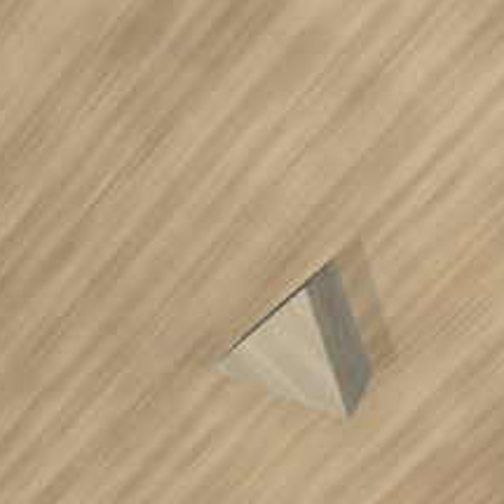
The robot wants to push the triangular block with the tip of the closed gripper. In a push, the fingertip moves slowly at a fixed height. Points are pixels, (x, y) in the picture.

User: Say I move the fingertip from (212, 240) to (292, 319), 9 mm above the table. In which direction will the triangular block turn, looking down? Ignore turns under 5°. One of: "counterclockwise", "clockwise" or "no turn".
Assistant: no turn
